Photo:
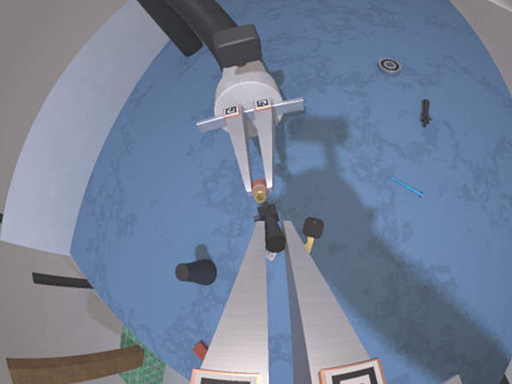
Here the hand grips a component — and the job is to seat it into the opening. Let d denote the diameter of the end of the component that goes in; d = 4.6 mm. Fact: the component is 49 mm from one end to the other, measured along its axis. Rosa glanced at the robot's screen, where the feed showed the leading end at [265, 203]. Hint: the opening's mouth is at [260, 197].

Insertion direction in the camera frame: [0.03, -0.49, 0.87]
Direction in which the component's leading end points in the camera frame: [-0.07, -0.42, 0.91]
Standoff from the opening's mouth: 9.3 mm
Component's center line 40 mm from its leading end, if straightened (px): [266, 239]
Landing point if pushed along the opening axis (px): [264, 197]

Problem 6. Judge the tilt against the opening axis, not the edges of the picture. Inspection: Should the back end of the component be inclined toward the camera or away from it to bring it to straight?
The back end should be inclined 4.1° away from the camera.

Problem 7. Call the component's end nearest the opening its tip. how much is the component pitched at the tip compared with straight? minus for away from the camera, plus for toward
-4.1°

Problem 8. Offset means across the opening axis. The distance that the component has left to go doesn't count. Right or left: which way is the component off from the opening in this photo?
It's off to the right.

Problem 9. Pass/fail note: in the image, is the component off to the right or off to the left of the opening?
Off to the right

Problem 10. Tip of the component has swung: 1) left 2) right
1
